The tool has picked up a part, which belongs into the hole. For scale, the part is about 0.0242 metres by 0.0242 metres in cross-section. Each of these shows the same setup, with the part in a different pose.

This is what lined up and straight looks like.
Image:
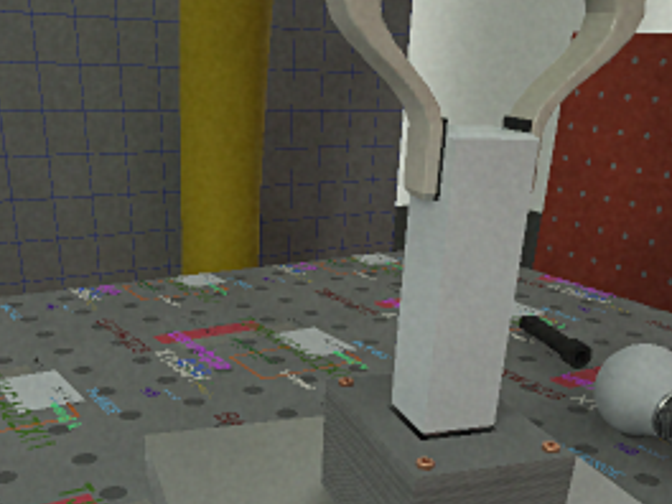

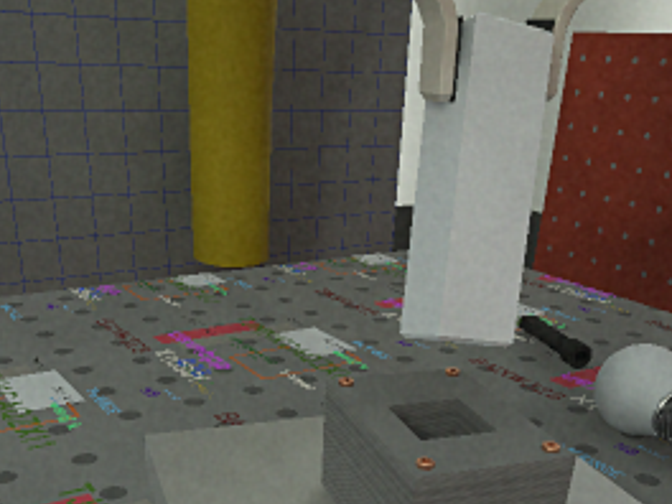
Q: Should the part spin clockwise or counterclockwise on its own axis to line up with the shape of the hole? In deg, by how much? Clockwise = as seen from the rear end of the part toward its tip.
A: 0°
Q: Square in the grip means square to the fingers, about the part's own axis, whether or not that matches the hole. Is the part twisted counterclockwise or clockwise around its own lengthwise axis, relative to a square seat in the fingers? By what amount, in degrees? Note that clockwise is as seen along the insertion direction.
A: counterclockwise, 2°
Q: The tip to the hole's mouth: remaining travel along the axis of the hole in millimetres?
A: 27.5 mm

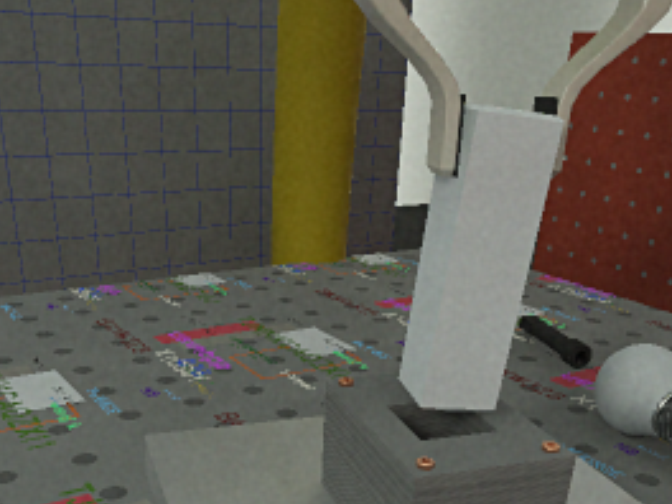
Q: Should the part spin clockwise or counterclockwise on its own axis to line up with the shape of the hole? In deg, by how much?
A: counterclockwise, 8°
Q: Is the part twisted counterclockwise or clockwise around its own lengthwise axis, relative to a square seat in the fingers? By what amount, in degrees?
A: 0°
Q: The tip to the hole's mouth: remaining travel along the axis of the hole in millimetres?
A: 5.9 mm

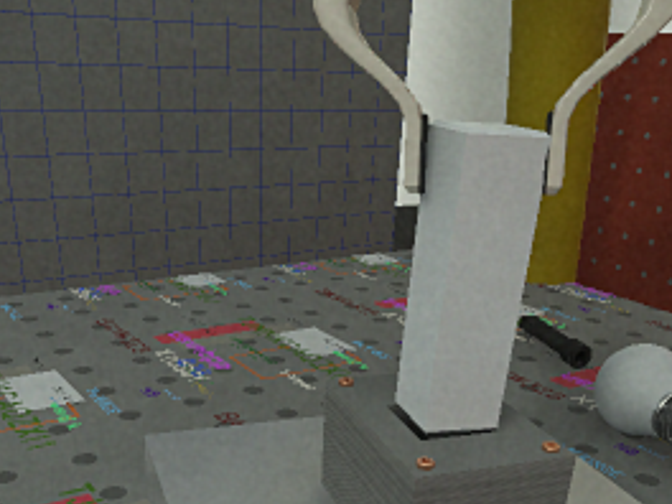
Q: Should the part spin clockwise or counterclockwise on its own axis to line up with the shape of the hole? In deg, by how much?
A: counterclockwise, 3°
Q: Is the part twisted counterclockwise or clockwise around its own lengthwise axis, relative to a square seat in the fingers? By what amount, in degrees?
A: counterclockwise, 28°
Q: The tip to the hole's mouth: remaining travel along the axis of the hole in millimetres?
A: 1.6 mm

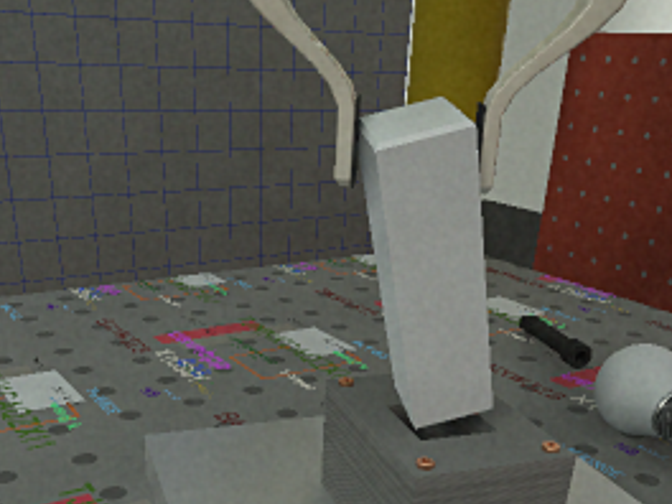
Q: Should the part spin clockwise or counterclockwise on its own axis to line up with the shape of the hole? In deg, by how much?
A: counterclockwise, 10°
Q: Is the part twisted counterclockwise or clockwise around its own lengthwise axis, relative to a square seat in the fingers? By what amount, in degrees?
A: counterclockwise, 15°
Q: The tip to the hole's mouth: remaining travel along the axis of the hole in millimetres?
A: 7.8 mm

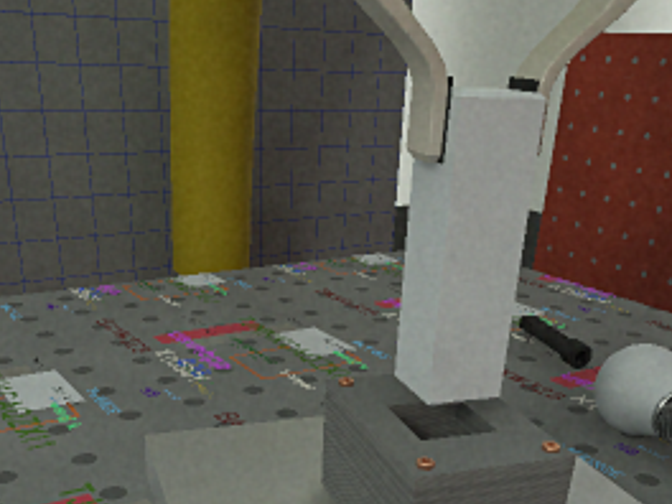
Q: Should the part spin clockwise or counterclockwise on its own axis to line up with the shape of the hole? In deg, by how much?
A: 0°
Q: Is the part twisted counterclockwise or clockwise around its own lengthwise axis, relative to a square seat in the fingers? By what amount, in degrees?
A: clockwise, 1°
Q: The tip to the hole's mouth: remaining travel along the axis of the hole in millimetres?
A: 10.0 mm

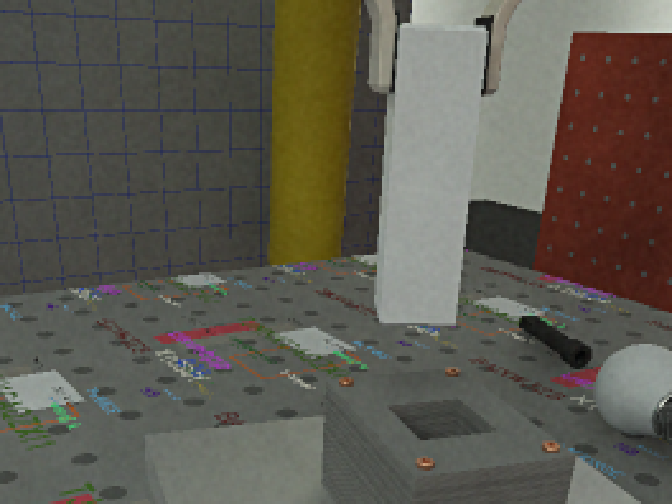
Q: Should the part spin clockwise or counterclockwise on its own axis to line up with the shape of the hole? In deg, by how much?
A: counterclockwise, 18°
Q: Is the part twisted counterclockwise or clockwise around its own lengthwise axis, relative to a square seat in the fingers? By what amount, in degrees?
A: clockwise, 9°
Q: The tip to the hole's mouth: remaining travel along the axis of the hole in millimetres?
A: 24.4 mm

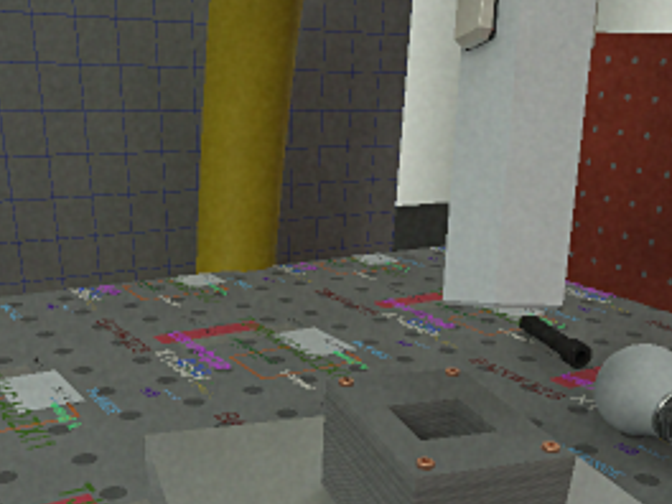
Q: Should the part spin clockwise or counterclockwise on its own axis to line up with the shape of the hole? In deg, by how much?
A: clockwise, 6°
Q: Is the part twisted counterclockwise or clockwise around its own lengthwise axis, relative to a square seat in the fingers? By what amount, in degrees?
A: counterclockwise, 6°
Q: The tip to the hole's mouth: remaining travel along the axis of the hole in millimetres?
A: 38.6 mm
